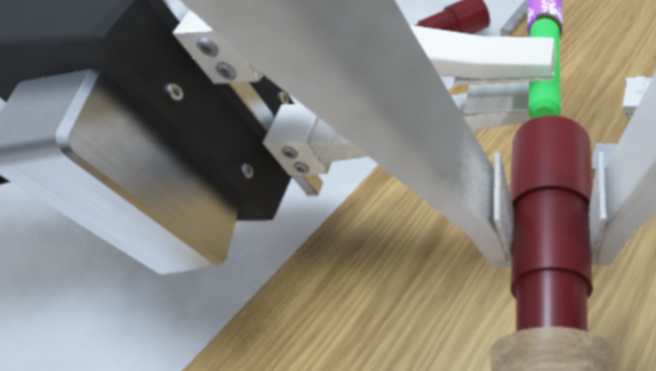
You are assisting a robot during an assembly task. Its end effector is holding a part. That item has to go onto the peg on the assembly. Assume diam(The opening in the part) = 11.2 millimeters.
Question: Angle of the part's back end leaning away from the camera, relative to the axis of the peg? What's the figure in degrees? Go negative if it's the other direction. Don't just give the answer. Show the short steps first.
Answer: If it were straight, the part would be seen about 43° from end-on
It's seen about 42° from end-on
Its back end leans 43 - 42 = 1° closer to the camera, so its leading end points farther from the camera
Final answer: -1
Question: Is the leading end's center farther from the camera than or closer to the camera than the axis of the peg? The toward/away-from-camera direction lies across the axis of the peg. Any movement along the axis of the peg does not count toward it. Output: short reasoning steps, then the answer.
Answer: Leading end at (551, 147), peg at (544, 115)
Gap along the axis ≈ 24.7 mm
Pushed straight on, it lands at (551, 88)
Its miss has a component of 27.7 px closer to the camera
Scale that way ≈ 2.72 px/mm
Offset = 27.7 / 2.72 = 10.2 mm
Final answer: Closer
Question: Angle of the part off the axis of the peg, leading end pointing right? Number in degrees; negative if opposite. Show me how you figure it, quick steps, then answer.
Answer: Leading end at (551, 147)
50 mm back along its center line: (551, 303)
If it were straight, that would be at (552, 306)
The difference has a component of 1.3 px left
At about 4.45 px/mm, that's 1.3 / 4.45 = 0.3 mm
Its back end leans asin(0.3 / 50) = 0° that way
Final answer: 0
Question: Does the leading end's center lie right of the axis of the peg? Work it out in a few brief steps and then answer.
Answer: Leading end at (551, 147), peg at (544, 115)
Gap along the axis ≈ 24.7 mm
Pushed straight on, it lands at (551, 88)
Its miss has a component of 6.6 px right
Scale that way ≈ 3.23 px/mm
Offset = 6.6 / 3.23 = 2.0 mm
Final answer: Yes
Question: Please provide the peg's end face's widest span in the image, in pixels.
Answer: 23
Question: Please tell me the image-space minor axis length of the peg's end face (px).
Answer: 19
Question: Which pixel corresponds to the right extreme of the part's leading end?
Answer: (591, 147)
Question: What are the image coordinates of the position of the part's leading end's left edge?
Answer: (512, 146)
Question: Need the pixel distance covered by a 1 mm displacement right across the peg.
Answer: 3.1
